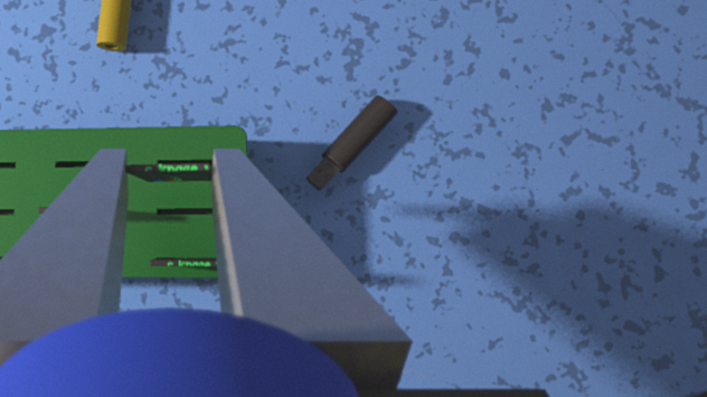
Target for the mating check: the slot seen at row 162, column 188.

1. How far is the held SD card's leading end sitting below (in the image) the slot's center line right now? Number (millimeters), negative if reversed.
8.8
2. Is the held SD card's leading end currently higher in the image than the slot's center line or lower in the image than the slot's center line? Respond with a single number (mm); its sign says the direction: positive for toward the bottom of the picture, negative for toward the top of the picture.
8.8
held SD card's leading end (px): [183, 178]
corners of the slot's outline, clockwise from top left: [157, 160], [220, 159], [220, 165], [157, 166]
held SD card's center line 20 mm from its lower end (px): [173, 172]
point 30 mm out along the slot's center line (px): [181, 151]
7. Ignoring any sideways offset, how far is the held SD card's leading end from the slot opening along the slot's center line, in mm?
Can't tell exactly from nearly end-on: roughly 15 to 38 mm. A look from the side would help.
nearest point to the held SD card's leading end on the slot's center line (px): [181, 152]
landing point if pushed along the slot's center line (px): [189, 185]
